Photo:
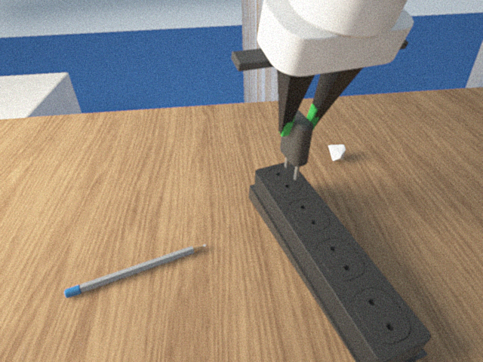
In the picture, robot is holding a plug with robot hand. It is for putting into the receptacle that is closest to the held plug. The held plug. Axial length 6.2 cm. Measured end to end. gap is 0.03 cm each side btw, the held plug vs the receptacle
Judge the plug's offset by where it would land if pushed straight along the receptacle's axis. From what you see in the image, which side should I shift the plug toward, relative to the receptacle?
The left
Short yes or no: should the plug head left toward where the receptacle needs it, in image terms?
Yes
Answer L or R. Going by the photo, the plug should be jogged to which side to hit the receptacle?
L
